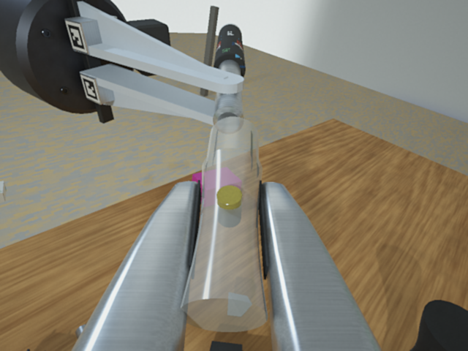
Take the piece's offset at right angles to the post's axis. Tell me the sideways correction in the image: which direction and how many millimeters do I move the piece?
Left, 2.5 mm
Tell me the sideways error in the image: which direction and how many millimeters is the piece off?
Right, 2.5 mm
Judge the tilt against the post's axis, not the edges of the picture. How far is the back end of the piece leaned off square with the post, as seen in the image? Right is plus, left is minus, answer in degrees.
-2°
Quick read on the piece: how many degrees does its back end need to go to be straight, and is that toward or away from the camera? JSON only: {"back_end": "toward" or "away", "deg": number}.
{"back_end": "toward", "deg": 9}
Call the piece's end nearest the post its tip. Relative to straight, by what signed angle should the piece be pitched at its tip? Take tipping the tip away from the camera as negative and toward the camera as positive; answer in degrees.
-9°
